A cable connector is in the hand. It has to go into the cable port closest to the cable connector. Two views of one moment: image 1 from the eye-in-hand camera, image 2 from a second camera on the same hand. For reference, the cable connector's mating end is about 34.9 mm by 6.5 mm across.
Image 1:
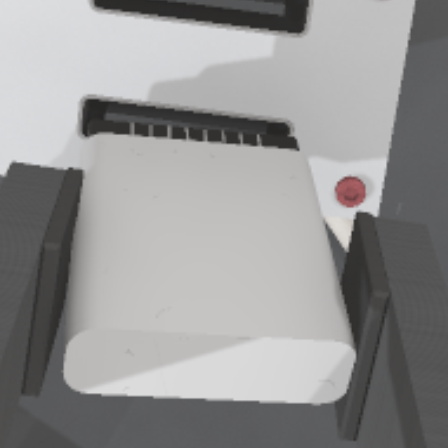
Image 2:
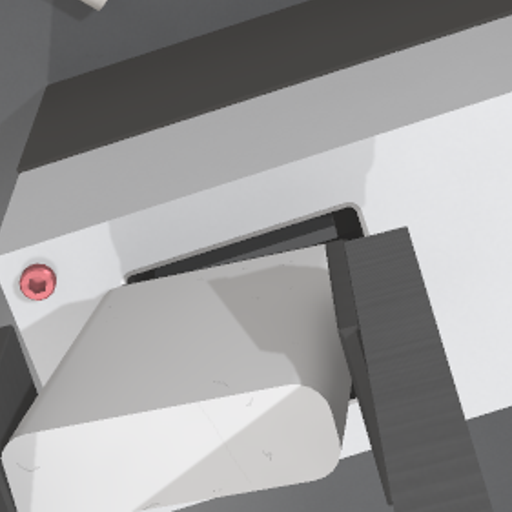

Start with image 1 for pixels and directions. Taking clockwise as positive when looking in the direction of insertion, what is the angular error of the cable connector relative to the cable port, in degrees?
2.6°
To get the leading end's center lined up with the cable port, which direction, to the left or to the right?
Left
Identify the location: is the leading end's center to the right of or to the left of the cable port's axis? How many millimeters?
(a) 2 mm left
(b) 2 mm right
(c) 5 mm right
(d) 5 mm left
b
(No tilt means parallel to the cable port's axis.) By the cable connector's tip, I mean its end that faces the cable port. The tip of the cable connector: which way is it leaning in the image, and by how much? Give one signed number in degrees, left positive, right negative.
8.9°
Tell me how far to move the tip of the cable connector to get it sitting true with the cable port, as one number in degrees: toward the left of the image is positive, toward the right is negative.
-8.9°
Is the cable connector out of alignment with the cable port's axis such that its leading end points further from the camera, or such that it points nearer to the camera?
Nearer
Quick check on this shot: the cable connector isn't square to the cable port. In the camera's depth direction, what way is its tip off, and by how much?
Toward the camera, 8.2°
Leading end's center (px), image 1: (192, 143)
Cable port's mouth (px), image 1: (185, 129)
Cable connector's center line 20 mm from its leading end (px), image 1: (199, 222)
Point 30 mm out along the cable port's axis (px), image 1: (167, 219)
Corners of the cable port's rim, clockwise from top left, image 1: (84, 97), (291, 123), (285, 161), (80, 135)
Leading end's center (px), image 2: (237, 282)
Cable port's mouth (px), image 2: (246, 262)
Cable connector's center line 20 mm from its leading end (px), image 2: (212, 343)
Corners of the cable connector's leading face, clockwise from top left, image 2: (117, 285), (349, 237), (360, 280), (129, 327)
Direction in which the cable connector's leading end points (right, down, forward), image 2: [0.14, -0.14, 0.98]
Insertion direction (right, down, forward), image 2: [-0.04, -0.24, 0.97]
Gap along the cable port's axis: 5 mm
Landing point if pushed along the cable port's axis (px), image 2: (236, 266)
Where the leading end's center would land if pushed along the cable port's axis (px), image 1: (194, 130)
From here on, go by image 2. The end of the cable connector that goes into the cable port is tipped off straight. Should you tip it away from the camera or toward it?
toward
